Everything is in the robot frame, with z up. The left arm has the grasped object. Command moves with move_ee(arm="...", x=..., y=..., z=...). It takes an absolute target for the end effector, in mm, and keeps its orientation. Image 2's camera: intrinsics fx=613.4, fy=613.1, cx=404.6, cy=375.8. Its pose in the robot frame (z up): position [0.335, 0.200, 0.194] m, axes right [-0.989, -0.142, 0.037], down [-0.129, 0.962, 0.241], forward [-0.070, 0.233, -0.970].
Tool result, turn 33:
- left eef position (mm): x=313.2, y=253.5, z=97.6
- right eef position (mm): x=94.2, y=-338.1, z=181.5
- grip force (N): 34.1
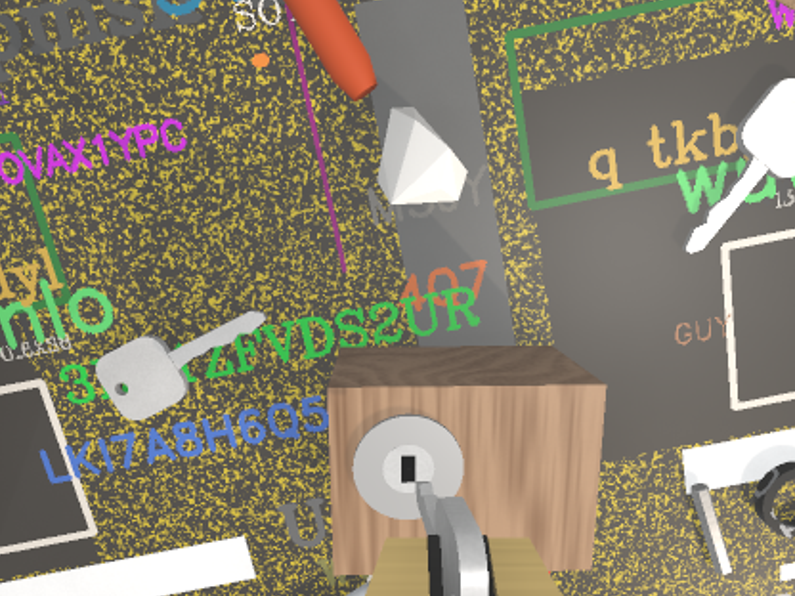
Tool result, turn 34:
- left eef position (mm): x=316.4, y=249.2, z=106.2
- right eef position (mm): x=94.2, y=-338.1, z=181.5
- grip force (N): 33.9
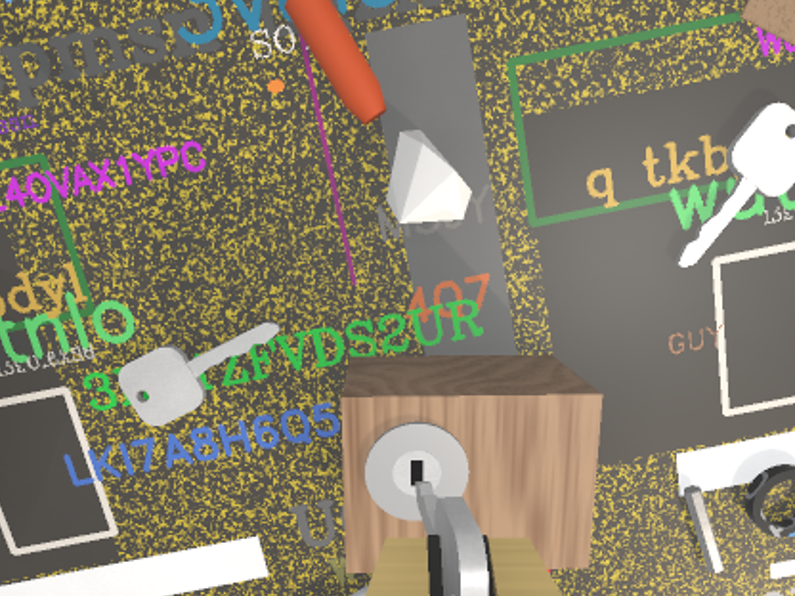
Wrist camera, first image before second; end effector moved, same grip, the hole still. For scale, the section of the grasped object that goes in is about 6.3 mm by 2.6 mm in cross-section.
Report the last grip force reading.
33.9 N
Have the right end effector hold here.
move_ee(arm="right", x=94.2, y=-338.1, z=181.5)
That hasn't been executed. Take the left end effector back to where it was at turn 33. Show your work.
Now at x=316.4, y=249.2, z=106.2
Move by x=-3.2, y=4.3, z=-8.6
x: 316.4 - 3.2 = 313.2
y: 249.2 + 4.3 = 253.5
z: 106.2 - 8.6 = 97.6
Final answer: move_ee(arm="left", x=313.2, y=253.5, z=97.6)
